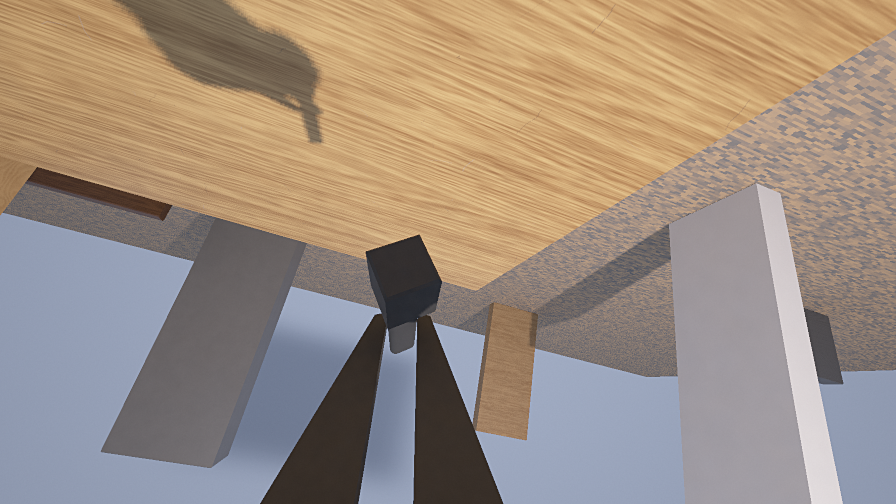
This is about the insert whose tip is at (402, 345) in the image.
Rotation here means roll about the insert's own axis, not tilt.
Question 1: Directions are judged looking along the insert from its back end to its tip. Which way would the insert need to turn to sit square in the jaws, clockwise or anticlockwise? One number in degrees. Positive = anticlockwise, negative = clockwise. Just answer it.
-24

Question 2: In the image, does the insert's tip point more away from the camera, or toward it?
Away

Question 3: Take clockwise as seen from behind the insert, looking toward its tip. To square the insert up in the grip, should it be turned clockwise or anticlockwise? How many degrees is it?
Clockwise, 24°
